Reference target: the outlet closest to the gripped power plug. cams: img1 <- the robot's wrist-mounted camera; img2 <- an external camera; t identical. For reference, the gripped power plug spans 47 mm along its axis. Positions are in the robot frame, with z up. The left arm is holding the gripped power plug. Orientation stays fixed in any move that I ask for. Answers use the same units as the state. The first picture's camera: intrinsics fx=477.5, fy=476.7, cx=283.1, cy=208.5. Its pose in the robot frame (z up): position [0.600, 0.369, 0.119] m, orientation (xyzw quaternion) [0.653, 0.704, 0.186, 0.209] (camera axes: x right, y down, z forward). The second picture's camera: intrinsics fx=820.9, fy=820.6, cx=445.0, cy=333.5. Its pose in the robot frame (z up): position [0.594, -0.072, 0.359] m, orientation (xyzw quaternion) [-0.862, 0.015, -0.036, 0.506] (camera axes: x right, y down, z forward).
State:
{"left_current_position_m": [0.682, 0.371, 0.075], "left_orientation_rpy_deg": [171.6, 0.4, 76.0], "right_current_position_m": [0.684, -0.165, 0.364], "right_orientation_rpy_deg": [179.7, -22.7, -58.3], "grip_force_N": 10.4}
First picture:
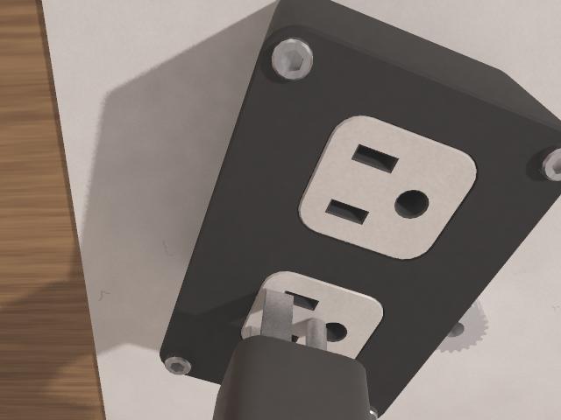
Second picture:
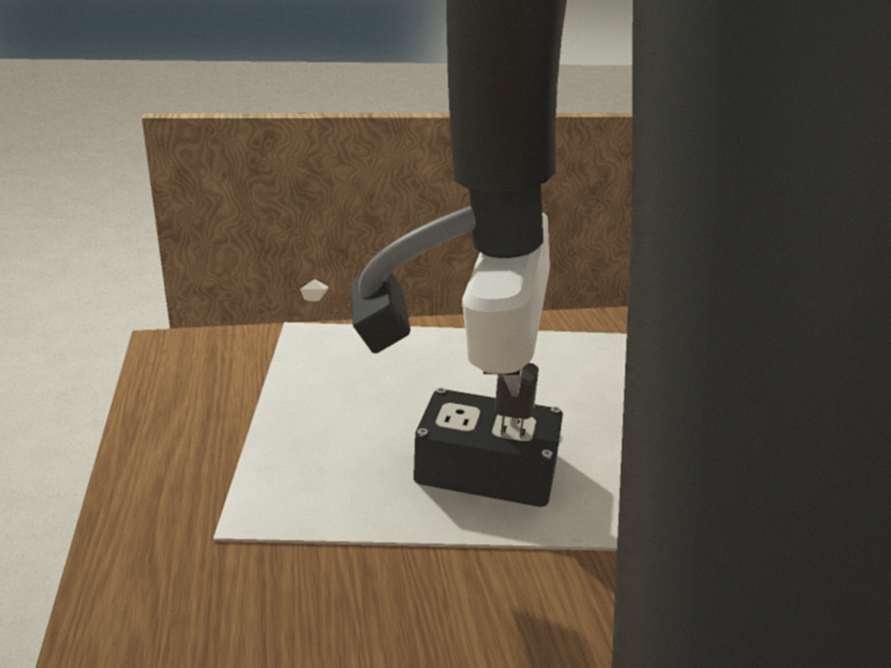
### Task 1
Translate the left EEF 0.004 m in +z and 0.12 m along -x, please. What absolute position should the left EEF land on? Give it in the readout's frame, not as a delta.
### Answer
[0.562, 0.371, 0.079]
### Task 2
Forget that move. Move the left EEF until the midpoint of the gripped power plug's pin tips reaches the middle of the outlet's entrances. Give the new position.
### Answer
[0.684, 0.375, 0.075]
